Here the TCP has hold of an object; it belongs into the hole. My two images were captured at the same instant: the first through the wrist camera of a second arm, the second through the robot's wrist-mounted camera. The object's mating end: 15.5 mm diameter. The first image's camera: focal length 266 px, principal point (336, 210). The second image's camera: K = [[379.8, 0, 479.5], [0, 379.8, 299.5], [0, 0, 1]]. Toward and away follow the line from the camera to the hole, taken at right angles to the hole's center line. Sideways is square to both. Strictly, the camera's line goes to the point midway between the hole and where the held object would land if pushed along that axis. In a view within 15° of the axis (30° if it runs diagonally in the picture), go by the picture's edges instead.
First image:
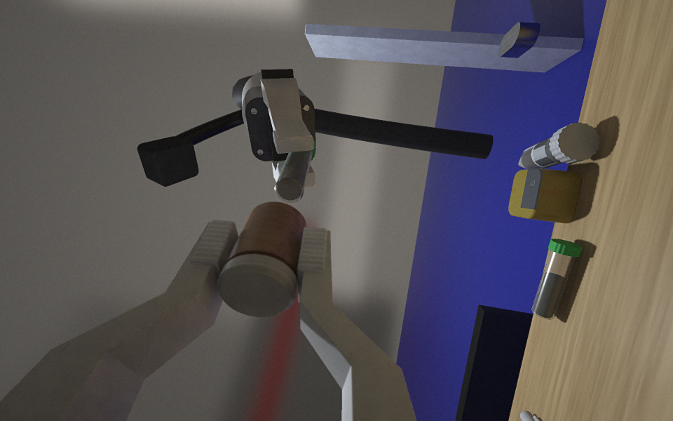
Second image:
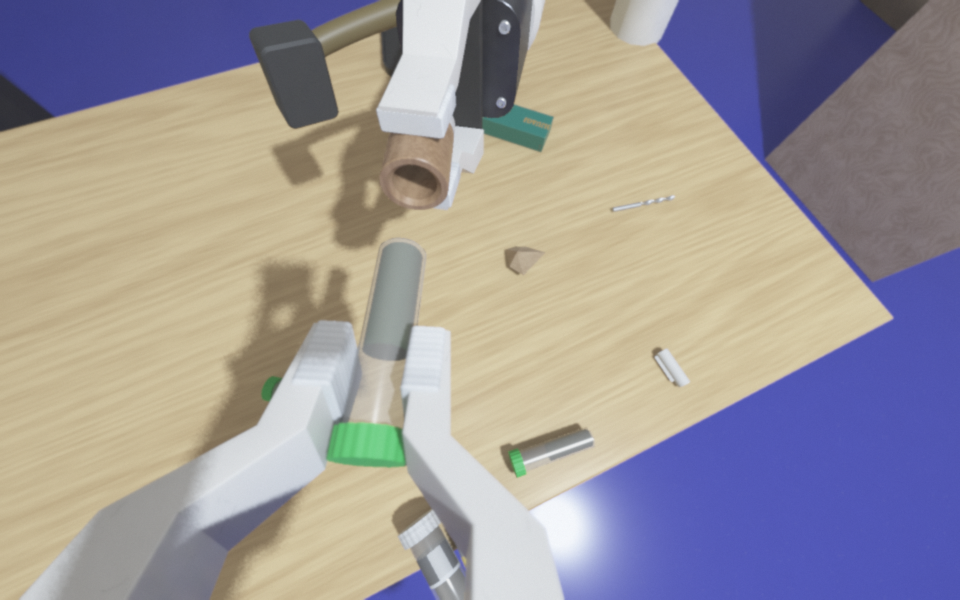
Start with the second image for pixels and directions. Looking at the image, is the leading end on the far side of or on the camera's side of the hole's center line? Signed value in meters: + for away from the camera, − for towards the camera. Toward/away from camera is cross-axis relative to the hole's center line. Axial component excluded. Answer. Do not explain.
0.0000
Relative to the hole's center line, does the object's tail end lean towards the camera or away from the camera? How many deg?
0°
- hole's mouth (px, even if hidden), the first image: (277, 225)
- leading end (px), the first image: (288, 191)
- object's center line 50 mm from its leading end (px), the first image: (300, 154)
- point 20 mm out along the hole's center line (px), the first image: (285, 201)
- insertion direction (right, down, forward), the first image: [-0.01, 0.56, -0.83]
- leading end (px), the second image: (403, 251)
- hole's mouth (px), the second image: (414, 186)
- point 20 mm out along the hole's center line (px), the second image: (407, 228)
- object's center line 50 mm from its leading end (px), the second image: (377, 404)
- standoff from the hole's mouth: 0.0297 m
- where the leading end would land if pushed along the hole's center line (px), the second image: (414, 186)
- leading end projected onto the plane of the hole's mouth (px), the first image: (277, 225)
